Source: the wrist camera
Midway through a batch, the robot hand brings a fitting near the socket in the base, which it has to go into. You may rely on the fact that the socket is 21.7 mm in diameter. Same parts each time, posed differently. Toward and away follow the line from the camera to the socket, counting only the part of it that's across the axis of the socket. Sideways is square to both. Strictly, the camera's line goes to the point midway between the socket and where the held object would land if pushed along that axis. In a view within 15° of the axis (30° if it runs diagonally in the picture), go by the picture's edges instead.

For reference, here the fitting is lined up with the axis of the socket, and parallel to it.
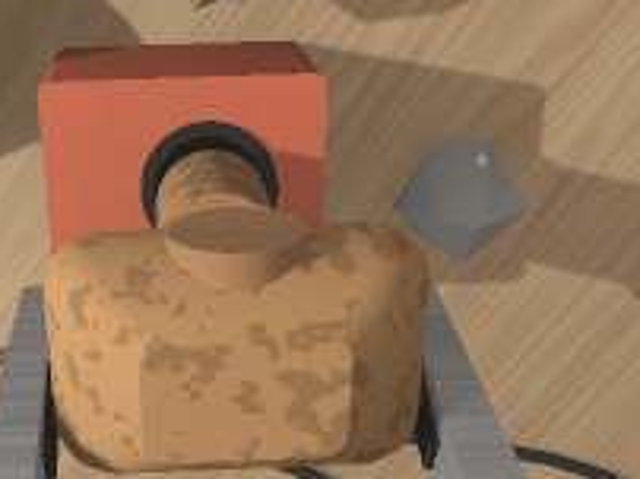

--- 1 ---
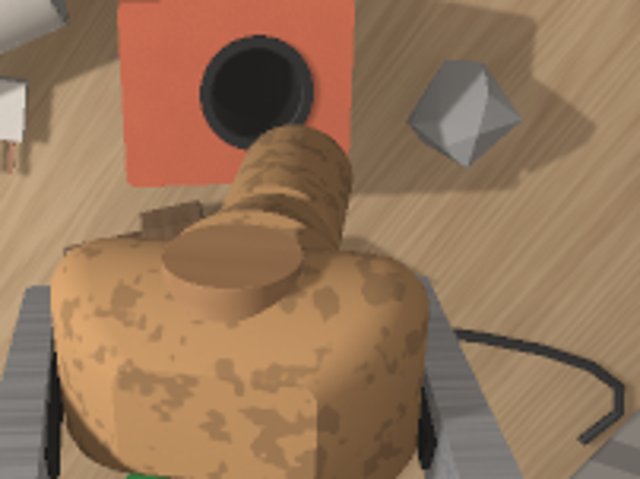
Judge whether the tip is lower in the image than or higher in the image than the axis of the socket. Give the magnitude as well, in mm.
3 mm lower
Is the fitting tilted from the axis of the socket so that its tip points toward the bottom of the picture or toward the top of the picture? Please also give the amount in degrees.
7.3 deg up
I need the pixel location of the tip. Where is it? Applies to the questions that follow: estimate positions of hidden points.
(297, 176)

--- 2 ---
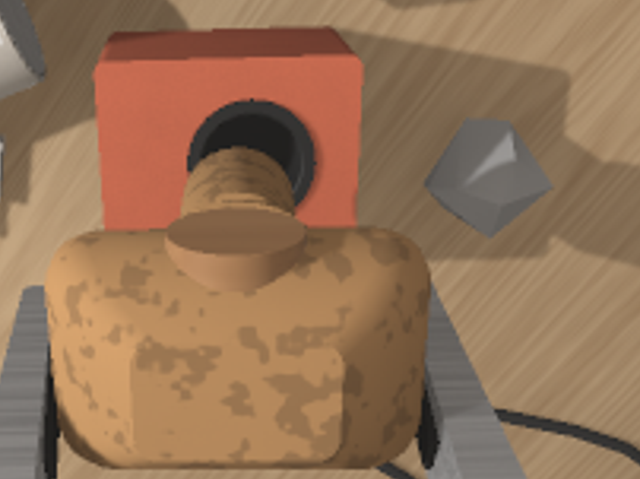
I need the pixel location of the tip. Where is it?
(238, 200)

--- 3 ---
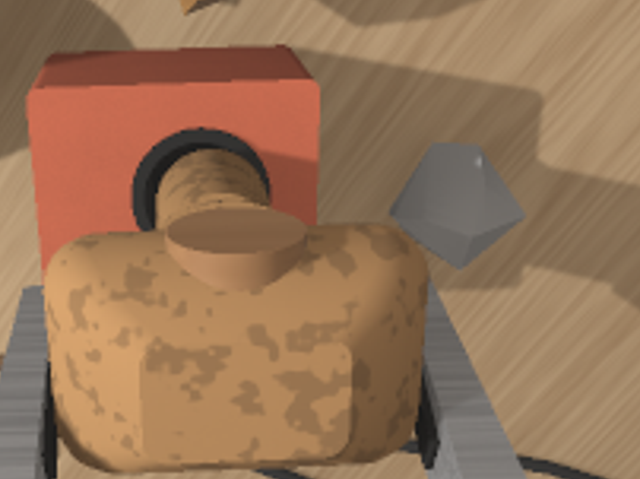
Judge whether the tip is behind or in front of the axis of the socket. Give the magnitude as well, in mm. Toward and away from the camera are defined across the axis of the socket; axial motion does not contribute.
0 mm
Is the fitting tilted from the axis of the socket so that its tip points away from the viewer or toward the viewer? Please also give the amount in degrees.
0.2 deg toward
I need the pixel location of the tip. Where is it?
(211, 201)

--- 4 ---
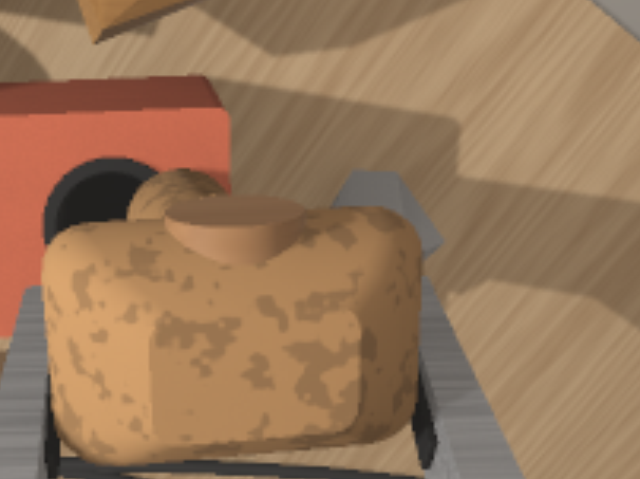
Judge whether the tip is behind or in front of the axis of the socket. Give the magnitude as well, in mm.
0 mm
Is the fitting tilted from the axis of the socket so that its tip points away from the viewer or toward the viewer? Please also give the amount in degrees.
2.8 deg away
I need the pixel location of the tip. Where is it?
(180, 221)

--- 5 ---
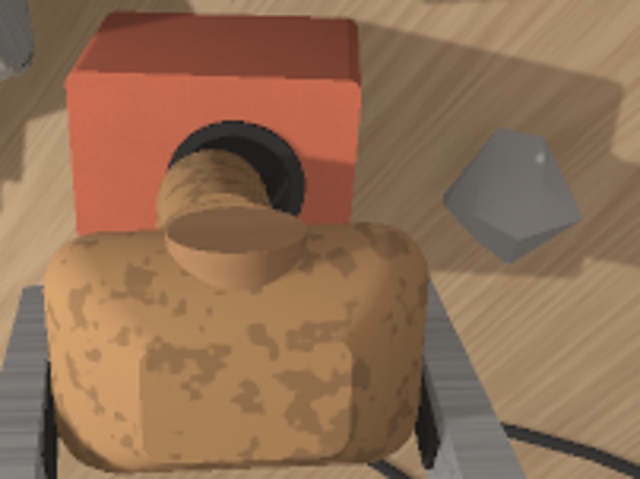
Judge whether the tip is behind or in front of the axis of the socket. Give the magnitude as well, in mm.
1 mm behind
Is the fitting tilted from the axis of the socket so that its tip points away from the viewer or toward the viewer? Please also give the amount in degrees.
10.2 deg away
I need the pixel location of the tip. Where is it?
(211, 202)

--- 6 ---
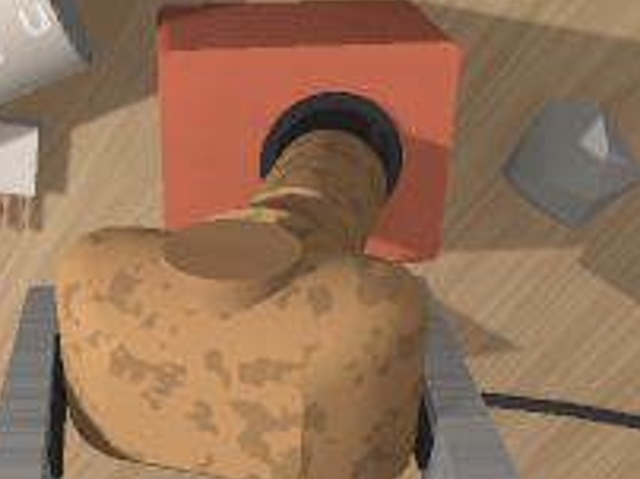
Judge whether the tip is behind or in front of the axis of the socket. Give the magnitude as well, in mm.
1 mm behind
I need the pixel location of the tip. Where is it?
(331, 181)

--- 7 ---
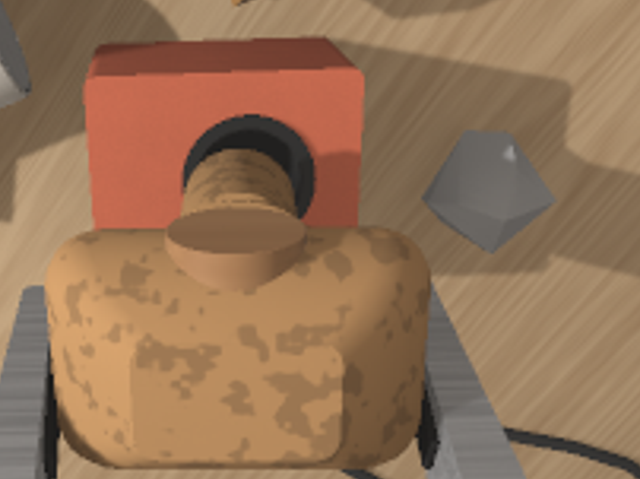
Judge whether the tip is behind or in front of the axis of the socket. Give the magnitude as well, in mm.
1 mm in front
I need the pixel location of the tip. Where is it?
(238, 200)
